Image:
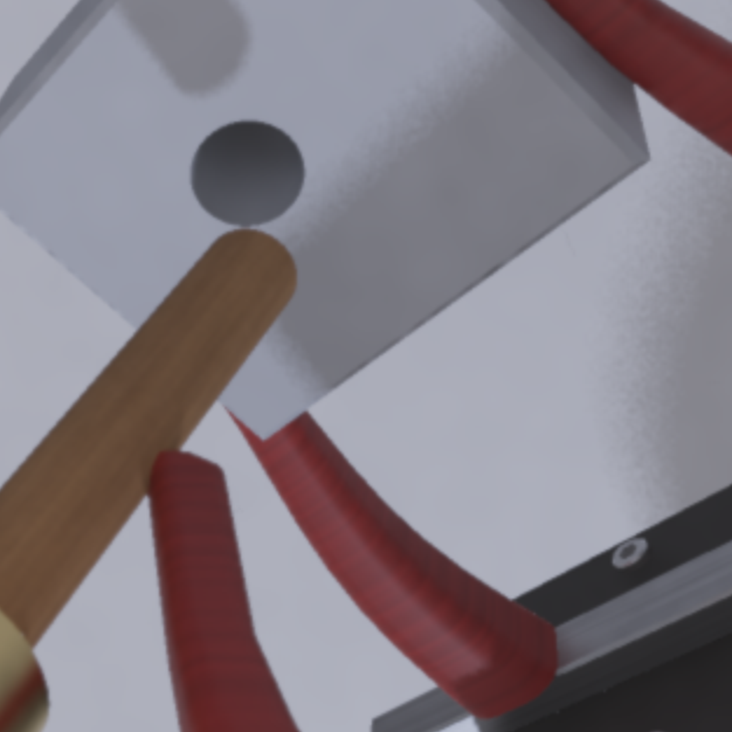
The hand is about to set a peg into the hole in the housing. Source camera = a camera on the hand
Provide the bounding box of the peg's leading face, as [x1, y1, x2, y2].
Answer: [204, 228, 297, 317]
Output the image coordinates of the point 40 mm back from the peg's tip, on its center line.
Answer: [41, 533]
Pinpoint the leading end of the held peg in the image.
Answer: [249, 273]
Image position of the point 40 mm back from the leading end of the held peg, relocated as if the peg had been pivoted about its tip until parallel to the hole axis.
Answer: [180, 570]
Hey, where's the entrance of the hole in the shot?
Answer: [246, 174]
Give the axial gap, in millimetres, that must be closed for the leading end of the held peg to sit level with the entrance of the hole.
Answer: 16.5 mm
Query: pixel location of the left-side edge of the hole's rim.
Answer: [191, 164]
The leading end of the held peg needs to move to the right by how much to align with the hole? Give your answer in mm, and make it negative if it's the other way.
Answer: -2.4
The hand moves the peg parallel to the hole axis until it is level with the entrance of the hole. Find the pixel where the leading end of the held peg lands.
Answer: [269, 189]
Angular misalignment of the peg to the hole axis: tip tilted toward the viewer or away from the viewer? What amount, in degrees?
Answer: toward, 1 degree
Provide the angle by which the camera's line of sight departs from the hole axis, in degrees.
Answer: 25 degrees
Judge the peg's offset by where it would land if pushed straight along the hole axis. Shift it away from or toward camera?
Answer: Toward
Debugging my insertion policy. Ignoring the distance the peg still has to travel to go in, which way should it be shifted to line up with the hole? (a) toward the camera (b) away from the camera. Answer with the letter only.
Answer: a
